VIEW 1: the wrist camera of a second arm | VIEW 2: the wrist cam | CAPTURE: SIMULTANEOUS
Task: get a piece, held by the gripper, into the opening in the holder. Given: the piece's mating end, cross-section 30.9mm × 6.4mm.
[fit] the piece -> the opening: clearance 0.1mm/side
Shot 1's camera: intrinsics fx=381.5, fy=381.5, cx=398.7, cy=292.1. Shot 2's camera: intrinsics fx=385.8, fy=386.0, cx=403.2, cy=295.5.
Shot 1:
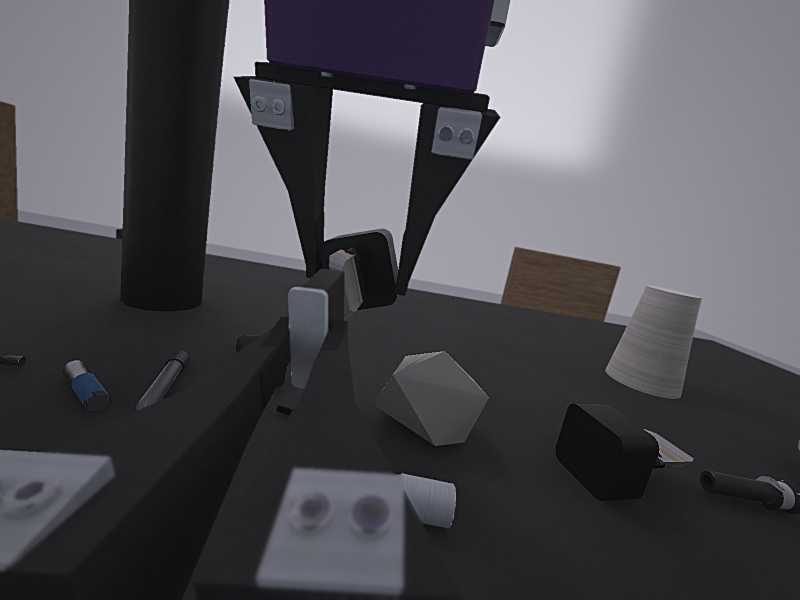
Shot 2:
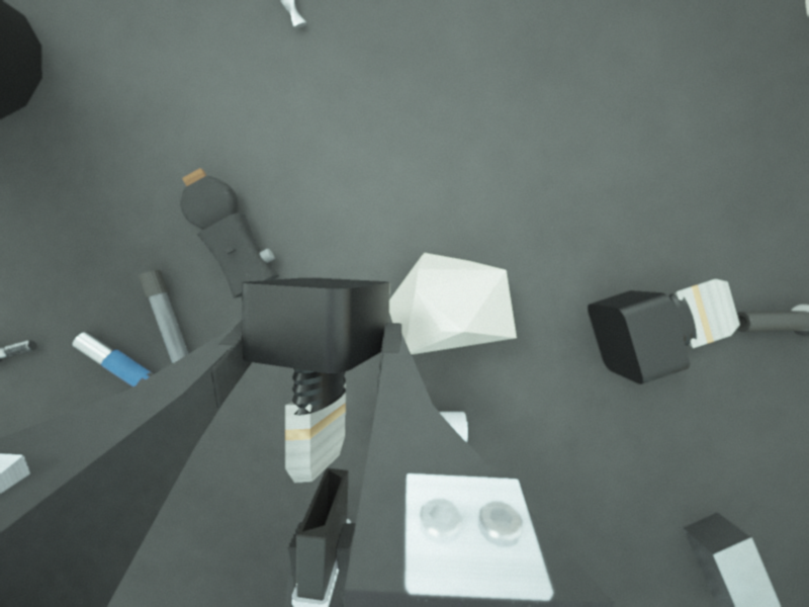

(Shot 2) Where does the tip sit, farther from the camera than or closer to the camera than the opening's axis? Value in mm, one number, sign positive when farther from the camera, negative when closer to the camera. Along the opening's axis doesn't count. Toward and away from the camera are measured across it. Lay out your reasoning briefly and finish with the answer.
Shot 2: tip at (320, 465), opening at (325, 498)
Shot 1: tip at (340, 291), opening at (332, 310)
Let g be the gap along the axis, d the offset away from shot 2's camera, and s the offset to the right in shot 2
s ≈ -1.9 mm
In shot 2 it looks 10.5 mm out along the axis: 0.76 g + 0.65 d + 0.01 s = 10.5
In shot 1 it looks 8.5 mm out along the axis: 0.49 g - 0.83 d + 0.26 s = 8.5
Solving: g = 15.4 mm, d = -1.8 mm
=> -1.8

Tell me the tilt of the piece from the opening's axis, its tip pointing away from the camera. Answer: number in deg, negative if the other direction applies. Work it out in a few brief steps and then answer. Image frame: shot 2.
Tip at (320, 465)
50 mm back along its center line: (321, 326)
If it were straight, that would be at (322, 331)
The difference has a component of 6.0 px farther from the camera
At about 0.94 px/mm, that's 6.0 / 0.94 = 6.4 mm
Its back end leans asin(6.4 / 50) = 7° that way, so its tip points closer to the camera
=> -7

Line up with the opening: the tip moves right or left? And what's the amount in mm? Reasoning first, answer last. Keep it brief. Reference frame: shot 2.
Tip at (320, 465), opening at (325, 498)
Gap along the axis ≈ 15.3 mm
Pushed straight in, it lands at (320, 502)
Its miss has a component of 5.4 px left
Scale that way ≈ 2.81 px/mm
Offset = 5.4 / 2.81 = 1.9 mm
=> Right, 1.9 mm

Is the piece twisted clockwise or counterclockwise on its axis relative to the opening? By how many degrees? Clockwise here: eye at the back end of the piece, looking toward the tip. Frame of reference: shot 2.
Clockwise, 14 degrees

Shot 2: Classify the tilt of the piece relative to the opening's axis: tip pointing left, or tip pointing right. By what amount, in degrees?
0 degrees
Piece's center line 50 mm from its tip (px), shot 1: (361, 270)
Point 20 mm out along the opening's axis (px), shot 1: (346, 292)
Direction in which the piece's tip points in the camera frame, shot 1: [-0.09, 0.24, -0.97]
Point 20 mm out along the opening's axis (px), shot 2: (326, 450)
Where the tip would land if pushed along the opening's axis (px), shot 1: (329, 304)
